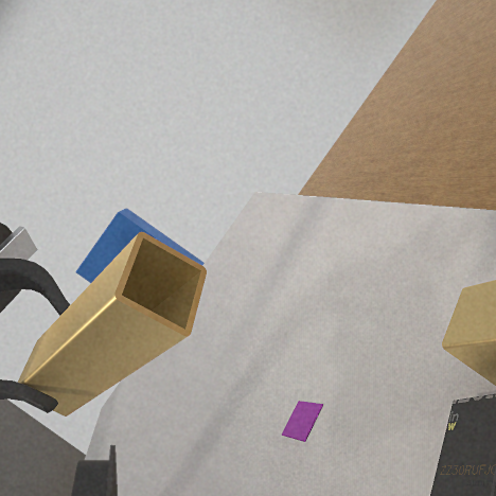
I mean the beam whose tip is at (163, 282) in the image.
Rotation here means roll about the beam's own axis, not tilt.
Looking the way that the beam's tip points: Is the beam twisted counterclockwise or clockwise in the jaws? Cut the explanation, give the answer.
clockwise

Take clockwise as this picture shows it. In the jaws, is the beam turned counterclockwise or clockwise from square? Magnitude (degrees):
counterclockwise, 15°

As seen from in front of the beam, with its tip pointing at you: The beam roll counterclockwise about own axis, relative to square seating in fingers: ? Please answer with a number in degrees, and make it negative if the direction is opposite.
+15

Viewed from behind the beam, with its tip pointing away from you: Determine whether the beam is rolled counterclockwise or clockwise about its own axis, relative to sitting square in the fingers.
clockwise
